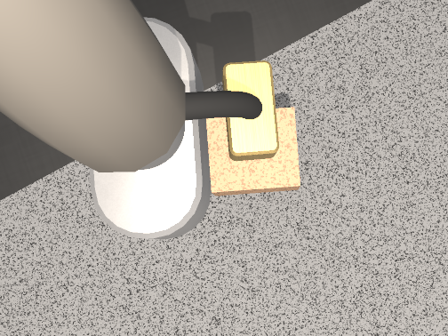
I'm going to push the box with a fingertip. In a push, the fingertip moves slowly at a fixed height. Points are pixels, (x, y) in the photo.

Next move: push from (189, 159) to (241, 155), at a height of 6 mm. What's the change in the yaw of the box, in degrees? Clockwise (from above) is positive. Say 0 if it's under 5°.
0
